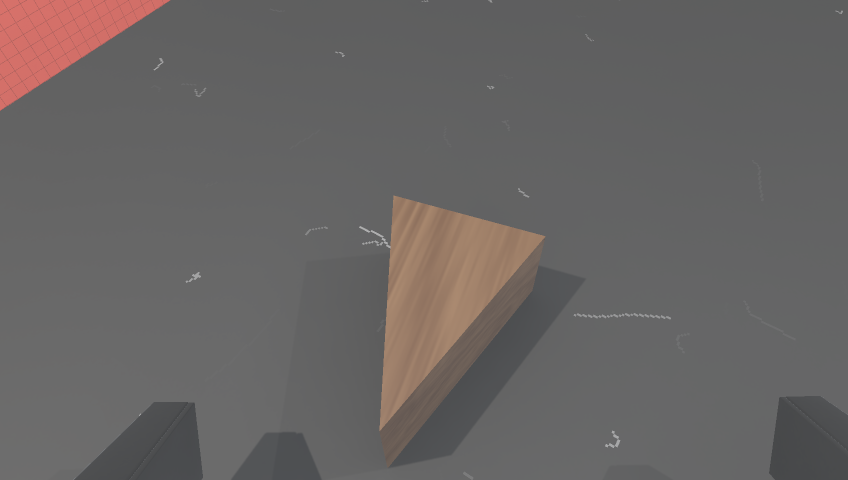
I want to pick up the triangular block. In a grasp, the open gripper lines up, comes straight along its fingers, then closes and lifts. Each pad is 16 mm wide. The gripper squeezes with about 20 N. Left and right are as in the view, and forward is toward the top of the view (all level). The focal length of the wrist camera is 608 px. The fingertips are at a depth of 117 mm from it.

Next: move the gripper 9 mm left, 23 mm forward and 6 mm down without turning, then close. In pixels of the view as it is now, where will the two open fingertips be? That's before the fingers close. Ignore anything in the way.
(192, 346) and (685, 341)

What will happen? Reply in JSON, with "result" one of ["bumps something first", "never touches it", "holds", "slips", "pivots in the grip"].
{"result": "holds"}

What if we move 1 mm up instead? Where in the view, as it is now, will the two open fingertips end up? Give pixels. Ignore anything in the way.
(197, 438) and (776, 433)
